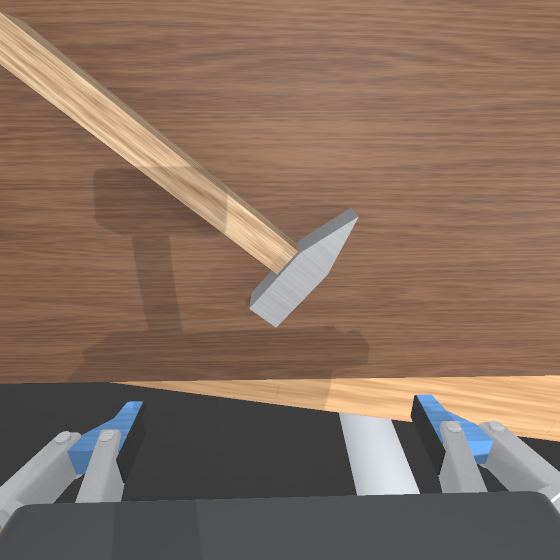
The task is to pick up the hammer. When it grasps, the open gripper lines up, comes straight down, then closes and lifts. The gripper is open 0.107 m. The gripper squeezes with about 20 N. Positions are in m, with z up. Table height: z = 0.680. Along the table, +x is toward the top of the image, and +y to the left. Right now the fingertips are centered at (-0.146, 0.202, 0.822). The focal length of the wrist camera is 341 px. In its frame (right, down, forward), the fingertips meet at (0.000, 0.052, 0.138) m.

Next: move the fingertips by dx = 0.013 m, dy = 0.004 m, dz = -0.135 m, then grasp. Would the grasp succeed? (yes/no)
yes

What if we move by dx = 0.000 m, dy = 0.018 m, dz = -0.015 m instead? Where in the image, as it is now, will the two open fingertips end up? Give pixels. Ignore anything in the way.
(117, 386) and (358, 380)

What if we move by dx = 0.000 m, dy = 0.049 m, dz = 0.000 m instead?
(25, 413) and (291, 407)

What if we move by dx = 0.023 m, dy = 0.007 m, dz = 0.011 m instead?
(106, 386) and (413, 378)
